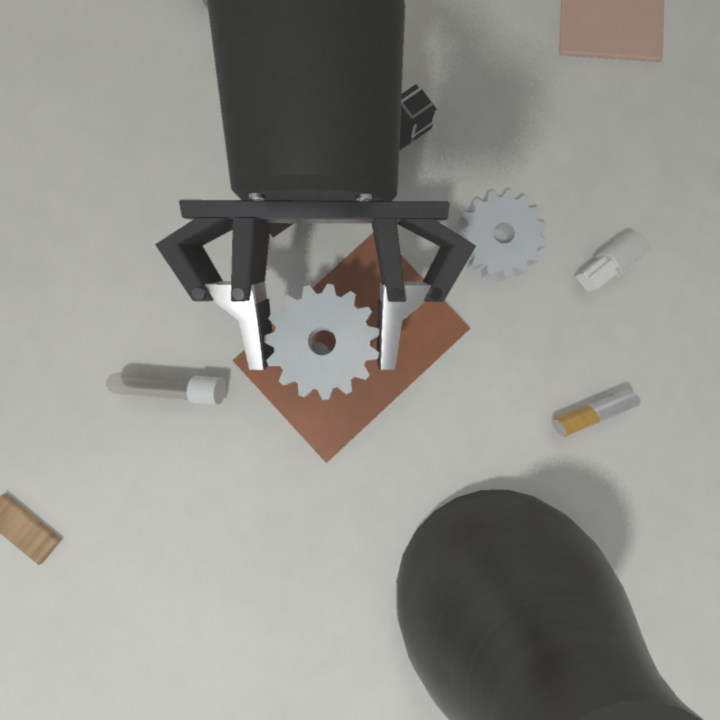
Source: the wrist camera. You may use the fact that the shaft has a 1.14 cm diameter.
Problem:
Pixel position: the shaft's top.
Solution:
[317, 354]
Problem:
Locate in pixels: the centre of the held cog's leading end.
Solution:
[324, 343]
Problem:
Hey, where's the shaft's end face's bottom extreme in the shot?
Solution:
[317, 366]
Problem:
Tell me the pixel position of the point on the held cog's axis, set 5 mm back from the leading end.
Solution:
[322, 342]
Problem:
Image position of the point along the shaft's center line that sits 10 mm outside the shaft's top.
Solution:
[313, 353]
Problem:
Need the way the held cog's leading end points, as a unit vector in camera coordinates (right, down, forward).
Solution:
[-0.01, 0.03, 1.00]
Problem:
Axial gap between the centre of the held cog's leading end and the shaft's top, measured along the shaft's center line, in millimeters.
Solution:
Can't tell exactly when looking along the axis: roughly 0 to 14 mm. A look from the side would help.
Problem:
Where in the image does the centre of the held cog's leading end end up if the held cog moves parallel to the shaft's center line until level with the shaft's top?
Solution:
[325, 344]
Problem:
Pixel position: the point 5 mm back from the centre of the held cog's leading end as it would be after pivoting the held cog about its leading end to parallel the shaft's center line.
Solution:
[322, 342]
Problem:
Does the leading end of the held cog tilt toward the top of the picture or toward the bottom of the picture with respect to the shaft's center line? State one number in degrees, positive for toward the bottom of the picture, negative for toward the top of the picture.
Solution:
0
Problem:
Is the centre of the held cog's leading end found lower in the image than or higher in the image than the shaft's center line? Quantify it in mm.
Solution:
higher, 4.6 mm
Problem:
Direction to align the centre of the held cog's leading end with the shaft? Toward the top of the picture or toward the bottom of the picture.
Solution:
down
